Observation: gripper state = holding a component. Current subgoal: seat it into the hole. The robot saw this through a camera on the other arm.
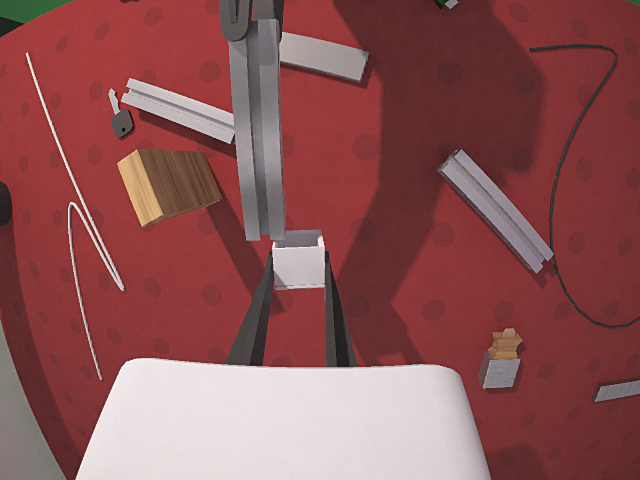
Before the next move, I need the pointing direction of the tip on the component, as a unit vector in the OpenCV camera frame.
[0.00, 0.84, 0.53]

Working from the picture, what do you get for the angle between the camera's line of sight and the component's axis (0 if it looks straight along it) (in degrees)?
60 degrees

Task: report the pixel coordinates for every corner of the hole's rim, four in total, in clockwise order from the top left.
(278, 232), (316, 231), (319, 245), (277, 247)

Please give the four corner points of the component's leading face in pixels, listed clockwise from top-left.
(251, 221), (286, 220), (284, 239), (246, 240)

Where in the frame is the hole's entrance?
(298, 238)

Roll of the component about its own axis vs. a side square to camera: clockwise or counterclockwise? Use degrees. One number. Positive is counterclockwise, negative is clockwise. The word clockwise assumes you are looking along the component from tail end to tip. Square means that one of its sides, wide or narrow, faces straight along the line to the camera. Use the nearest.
-7

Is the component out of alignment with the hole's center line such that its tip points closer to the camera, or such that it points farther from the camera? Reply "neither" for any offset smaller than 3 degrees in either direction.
Farther

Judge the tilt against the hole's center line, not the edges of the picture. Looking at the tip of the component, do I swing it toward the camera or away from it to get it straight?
Toward

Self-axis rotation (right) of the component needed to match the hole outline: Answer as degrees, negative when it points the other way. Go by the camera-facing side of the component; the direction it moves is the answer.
2

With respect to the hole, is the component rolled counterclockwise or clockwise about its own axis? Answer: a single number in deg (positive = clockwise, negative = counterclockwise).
2

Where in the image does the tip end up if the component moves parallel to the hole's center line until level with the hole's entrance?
(267, 239)

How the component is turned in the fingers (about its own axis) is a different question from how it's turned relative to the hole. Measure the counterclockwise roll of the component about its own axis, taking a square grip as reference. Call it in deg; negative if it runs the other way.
23

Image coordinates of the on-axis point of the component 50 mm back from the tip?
(260, 139)

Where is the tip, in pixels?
(267, 230)

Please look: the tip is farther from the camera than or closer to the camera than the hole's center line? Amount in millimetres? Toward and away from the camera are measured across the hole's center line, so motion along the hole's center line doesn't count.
Farther, 2.0 mm

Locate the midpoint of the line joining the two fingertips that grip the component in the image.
(253, 45)
